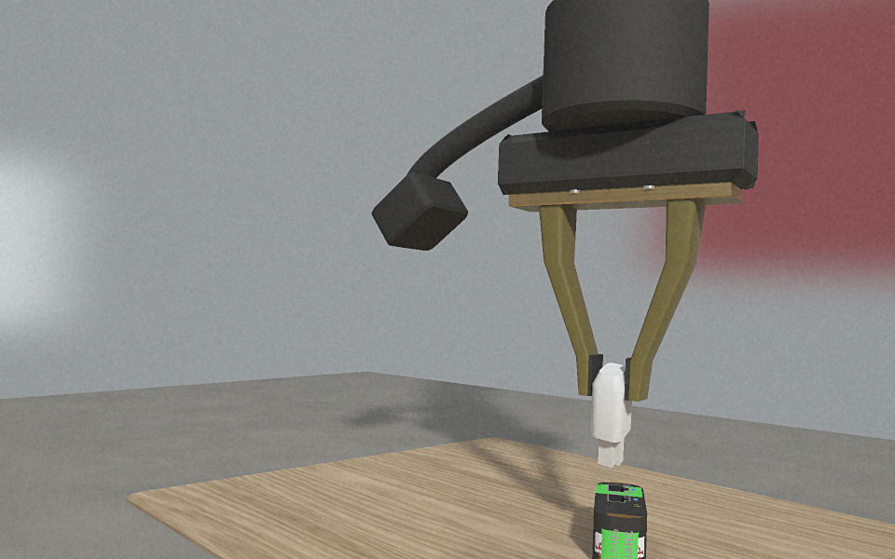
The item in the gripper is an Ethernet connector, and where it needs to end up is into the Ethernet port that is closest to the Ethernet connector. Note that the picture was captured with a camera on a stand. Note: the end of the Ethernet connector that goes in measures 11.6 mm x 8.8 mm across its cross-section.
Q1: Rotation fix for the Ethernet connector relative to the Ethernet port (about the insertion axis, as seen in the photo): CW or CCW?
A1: CCW

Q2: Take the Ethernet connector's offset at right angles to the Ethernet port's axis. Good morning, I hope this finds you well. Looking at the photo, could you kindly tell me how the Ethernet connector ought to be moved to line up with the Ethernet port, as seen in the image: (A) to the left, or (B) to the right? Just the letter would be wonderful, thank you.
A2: B

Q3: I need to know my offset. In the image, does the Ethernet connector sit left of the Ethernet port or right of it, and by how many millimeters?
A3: Left of it, 4 mm

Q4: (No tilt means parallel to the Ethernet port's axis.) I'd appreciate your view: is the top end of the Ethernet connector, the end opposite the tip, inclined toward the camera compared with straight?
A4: Yes

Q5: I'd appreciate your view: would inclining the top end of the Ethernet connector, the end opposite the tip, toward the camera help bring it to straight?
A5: No

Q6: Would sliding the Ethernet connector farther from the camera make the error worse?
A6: Yes

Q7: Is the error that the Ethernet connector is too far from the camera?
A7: Yes
